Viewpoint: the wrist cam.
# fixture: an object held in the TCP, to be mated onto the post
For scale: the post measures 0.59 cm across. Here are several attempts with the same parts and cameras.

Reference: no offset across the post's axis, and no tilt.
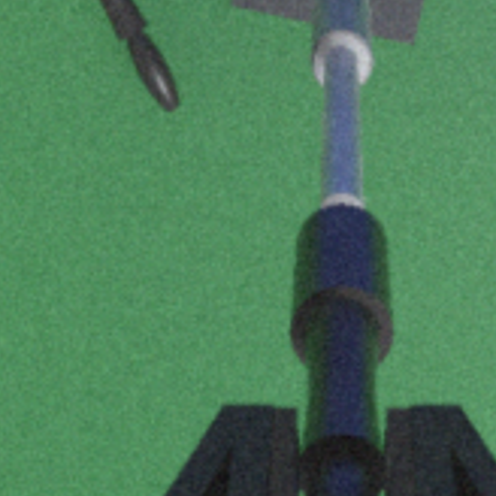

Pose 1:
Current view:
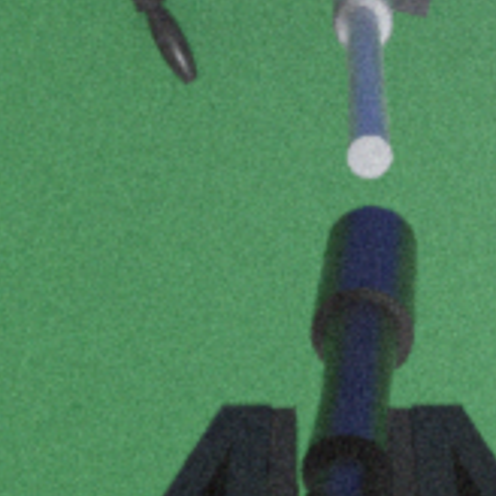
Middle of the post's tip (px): (369, 156)
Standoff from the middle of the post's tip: 20.9 mm

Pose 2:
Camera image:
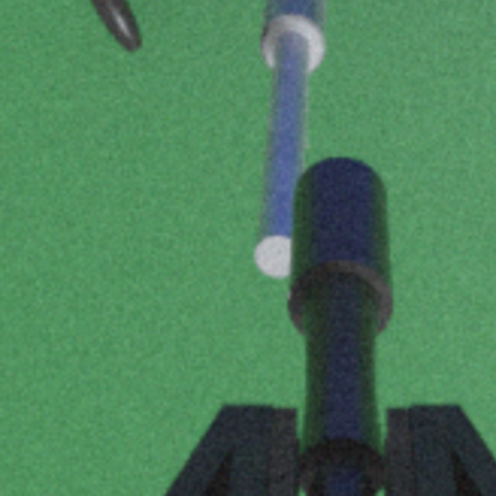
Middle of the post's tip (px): (278, 256)
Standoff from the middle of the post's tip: 1.6 mm
